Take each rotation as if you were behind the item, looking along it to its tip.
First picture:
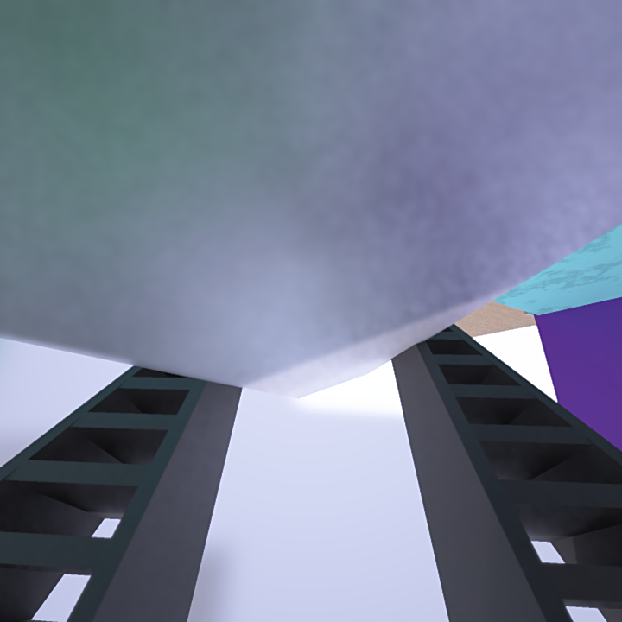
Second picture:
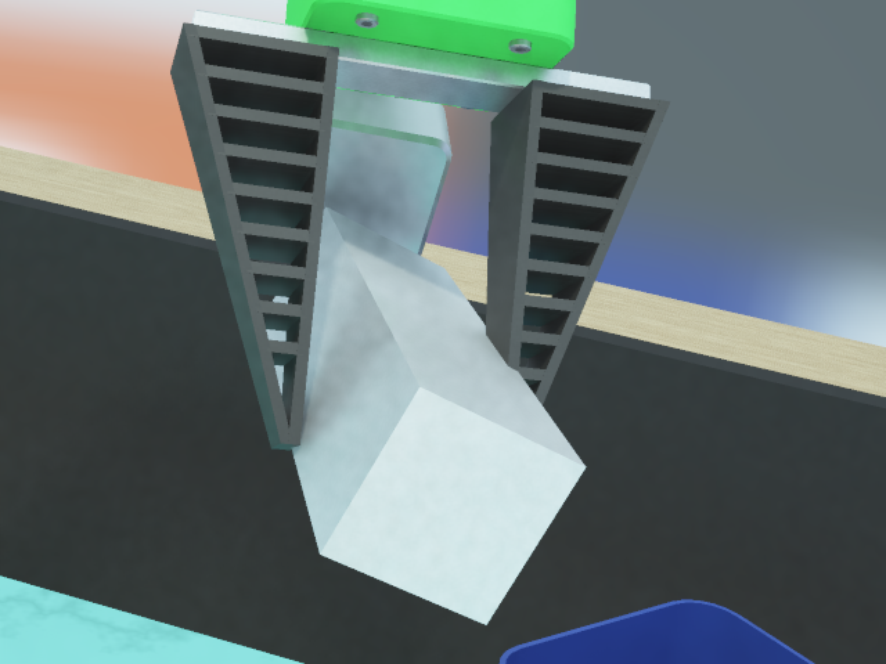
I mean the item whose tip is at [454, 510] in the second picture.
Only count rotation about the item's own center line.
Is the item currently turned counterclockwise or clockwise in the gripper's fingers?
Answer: counterclockwise
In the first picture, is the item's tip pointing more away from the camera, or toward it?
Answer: away
